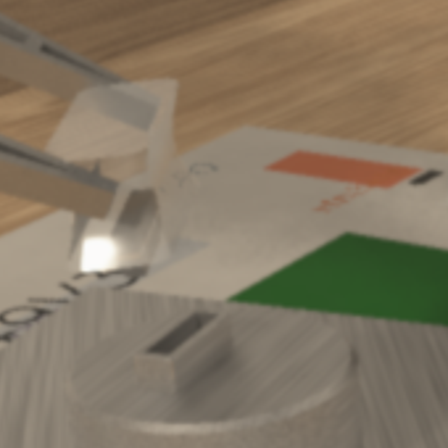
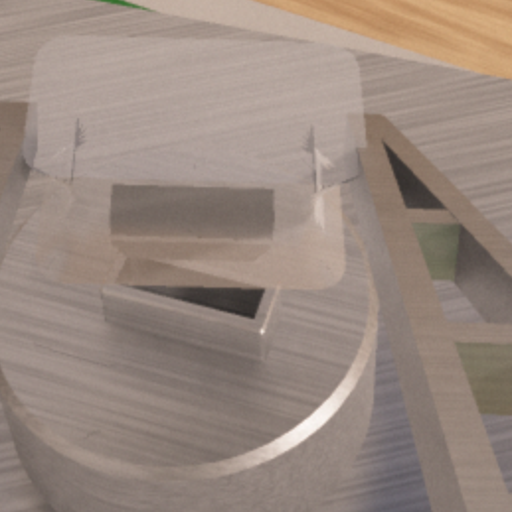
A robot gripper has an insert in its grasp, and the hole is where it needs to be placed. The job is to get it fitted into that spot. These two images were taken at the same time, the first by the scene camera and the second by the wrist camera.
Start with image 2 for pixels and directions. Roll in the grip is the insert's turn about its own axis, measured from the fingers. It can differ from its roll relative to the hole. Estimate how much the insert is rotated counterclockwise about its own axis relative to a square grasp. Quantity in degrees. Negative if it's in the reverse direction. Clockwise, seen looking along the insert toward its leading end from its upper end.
0

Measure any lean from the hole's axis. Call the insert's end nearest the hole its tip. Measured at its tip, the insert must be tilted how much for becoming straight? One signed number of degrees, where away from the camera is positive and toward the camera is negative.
-5°

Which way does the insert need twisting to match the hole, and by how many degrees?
Clockwise, 18°

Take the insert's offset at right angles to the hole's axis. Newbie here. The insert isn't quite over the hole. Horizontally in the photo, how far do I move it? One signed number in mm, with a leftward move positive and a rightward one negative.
+1 mm

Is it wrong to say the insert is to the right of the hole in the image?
No

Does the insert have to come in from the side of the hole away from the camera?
No

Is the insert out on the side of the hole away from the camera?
No
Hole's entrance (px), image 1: (182, 332)
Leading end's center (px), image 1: (144, 258)
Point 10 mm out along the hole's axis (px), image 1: (177, 288)
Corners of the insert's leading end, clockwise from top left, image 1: (142, 241), (161, 239), (145, 276), (126, 278)
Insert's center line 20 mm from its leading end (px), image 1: (123, 170)
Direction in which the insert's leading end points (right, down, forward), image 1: [0.16, 0.87, 0.47]
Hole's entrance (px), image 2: (189, 285)
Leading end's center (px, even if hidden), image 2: (190, 247)
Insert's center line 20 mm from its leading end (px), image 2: (194, 161)
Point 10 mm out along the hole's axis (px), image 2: (184, 245)
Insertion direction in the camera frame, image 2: [0.06, 0.75, 0.66]
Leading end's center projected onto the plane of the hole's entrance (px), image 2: (198, 319)
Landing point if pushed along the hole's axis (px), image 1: (153, 335)
